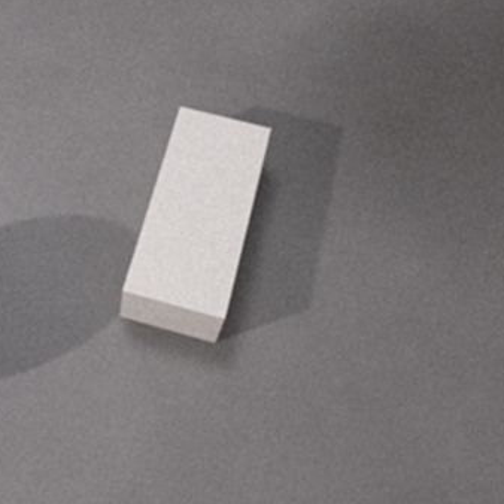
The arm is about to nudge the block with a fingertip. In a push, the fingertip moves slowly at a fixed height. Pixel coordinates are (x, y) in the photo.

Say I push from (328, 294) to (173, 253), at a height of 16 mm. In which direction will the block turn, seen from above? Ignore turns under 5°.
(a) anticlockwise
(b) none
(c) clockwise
c

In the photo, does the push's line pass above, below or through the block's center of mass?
Below it

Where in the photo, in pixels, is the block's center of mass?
(196, 220)

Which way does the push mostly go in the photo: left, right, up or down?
left
